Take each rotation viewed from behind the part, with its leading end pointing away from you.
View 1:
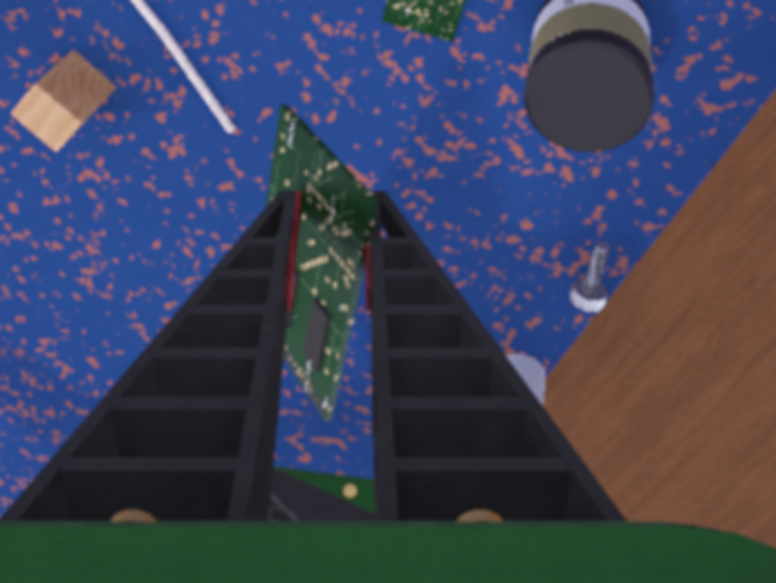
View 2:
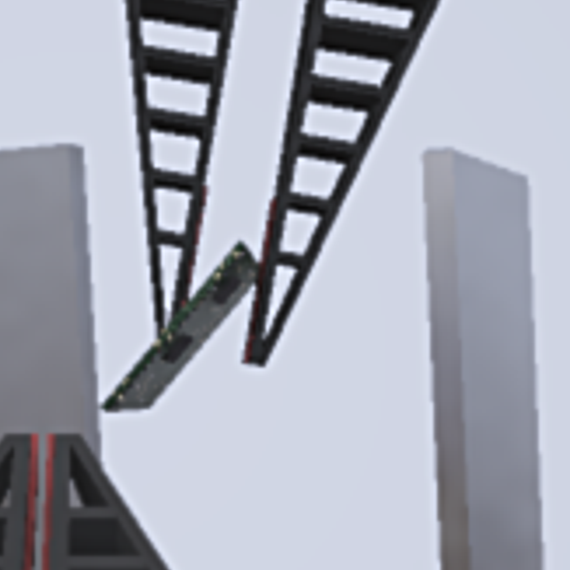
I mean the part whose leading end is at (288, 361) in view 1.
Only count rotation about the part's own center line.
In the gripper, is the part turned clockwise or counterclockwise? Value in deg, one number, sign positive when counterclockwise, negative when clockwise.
30

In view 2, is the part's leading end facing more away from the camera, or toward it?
Toward
